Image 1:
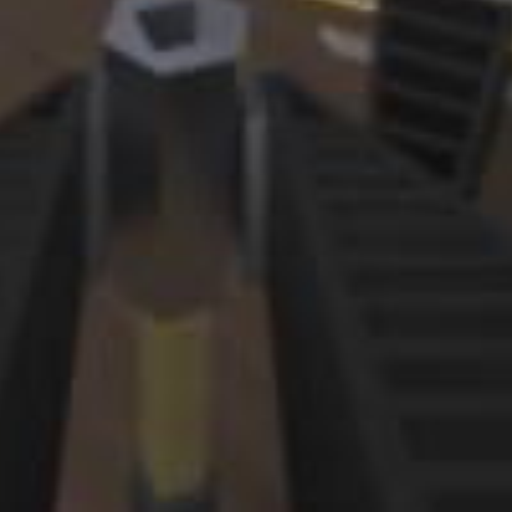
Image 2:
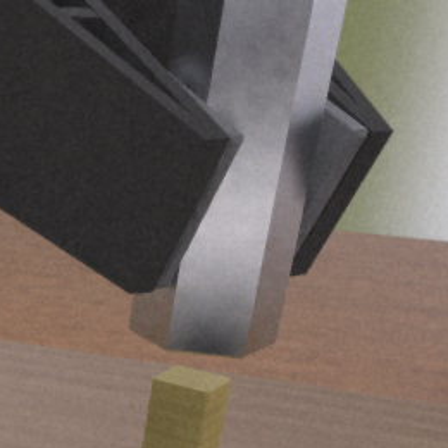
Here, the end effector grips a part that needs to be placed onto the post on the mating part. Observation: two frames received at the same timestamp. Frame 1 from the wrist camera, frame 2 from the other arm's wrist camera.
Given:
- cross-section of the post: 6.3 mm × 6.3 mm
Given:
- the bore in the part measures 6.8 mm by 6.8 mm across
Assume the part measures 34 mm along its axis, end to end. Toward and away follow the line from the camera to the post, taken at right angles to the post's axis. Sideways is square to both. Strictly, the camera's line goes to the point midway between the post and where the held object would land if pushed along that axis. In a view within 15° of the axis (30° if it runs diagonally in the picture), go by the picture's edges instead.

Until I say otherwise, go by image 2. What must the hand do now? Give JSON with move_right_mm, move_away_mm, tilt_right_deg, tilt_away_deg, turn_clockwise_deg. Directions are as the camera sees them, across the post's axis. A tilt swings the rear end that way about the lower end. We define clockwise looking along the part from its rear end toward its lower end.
{"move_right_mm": -0.1, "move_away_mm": 0.0, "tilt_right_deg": 0, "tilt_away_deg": 0, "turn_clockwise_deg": -4}

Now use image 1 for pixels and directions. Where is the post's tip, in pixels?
(174, 299)

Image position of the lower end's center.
(174, 271)

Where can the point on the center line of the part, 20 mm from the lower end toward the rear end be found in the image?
(175, 136)

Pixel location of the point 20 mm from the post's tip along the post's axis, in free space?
(175, 169)

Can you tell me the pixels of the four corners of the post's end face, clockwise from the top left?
(137, 287), (189, 269), (212, 311), (159, 330)

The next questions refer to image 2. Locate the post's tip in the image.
(192, 378)

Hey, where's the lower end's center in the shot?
(200, 337)

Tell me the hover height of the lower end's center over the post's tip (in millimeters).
4.6

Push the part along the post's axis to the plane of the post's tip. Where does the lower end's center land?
(193, 378)

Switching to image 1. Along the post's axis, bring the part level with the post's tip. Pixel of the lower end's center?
(174, 298)
